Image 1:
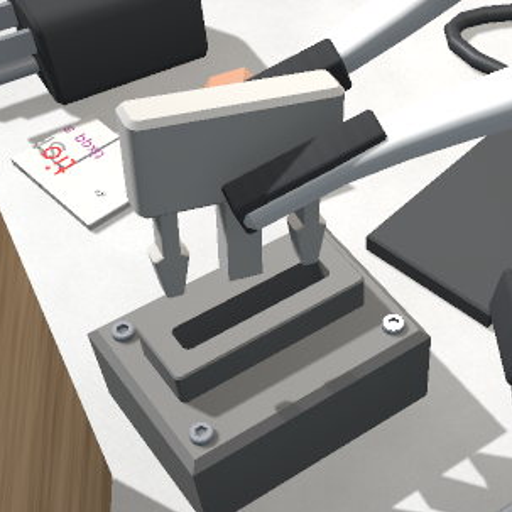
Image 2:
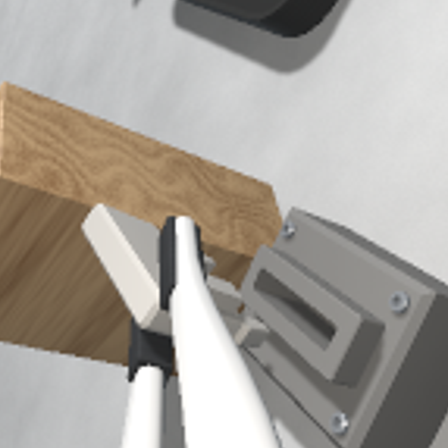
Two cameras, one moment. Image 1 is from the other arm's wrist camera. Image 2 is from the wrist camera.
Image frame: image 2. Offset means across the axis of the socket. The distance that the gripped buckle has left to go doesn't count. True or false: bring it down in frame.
False

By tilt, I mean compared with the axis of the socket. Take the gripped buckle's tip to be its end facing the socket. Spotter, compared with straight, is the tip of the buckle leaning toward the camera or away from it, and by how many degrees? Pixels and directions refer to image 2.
Away from the camera, 10°

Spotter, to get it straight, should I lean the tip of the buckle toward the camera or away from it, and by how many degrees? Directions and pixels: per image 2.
Toward the camera, 10°

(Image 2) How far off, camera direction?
3.9 mm too far from the camera.

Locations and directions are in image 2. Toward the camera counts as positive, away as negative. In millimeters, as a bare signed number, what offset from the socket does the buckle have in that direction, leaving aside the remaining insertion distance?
-3.9

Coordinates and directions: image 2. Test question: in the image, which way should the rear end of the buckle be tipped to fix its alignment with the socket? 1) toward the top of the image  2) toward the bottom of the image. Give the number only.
2

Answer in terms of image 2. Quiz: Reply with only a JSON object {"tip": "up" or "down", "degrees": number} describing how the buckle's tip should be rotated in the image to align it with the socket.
{"tip": "up", "degrees": 3}

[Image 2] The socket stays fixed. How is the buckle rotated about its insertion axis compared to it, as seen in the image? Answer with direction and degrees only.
clockwise 10 degrees

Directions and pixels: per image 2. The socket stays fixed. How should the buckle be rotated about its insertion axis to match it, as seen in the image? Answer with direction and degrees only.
counterclockwise 10 degrees
